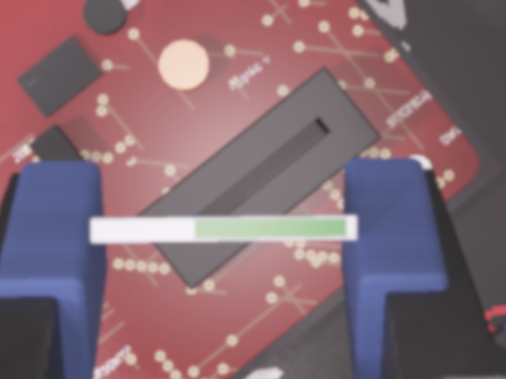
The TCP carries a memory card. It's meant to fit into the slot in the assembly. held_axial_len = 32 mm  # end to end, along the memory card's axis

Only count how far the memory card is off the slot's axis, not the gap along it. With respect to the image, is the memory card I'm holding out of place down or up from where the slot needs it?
down
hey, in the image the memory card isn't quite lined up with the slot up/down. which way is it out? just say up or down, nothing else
down
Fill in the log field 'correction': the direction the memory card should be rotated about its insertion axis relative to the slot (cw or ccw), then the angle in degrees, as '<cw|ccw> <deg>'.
ccw 38
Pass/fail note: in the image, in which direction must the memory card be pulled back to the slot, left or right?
Right
